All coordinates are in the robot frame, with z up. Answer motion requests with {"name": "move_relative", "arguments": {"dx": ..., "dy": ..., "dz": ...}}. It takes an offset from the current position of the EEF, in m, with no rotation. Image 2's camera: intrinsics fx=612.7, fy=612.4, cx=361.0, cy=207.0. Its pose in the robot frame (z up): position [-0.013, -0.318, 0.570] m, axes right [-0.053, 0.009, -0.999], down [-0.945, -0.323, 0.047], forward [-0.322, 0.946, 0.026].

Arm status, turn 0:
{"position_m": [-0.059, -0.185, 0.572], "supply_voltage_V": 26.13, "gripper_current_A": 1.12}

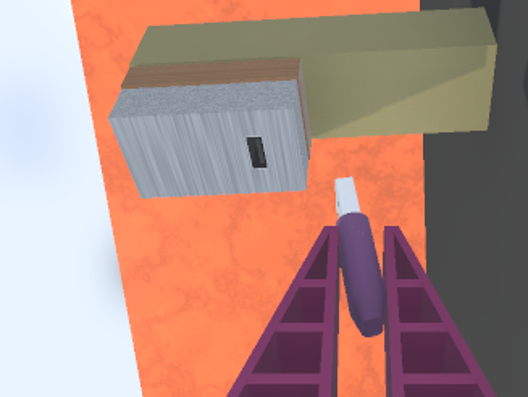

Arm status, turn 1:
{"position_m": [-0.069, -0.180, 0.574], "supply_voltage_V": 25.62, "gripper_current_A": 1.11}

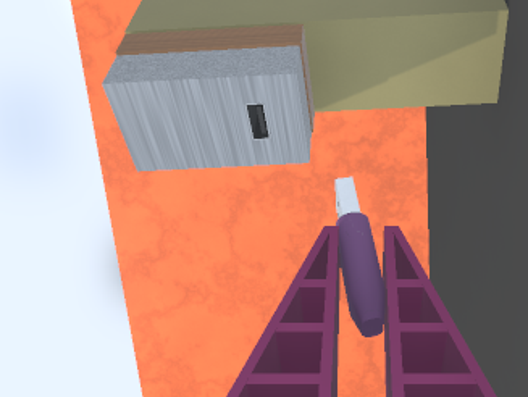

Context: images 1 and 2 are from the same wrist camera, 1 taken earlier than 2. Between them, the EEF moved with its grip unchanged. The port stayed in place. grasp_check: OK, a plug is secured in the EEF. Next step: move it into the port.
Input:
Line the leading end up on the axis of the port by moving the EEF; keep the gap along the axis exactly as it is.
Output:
{"name": "move_relative", "arguments": {"dx": 0.002, "dy": -0.001, "dz": 0.025}}
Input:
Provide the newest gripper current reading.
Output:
1.11 A
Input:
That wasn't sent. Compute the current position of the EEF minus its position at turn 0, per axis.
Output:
[-0.010, 0.005, 0.002]
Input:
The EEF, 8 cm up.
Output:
{"name": "move_relative", "arguments": {"dx": 0.000, "dy": 0.000, "dz": 0.080}}
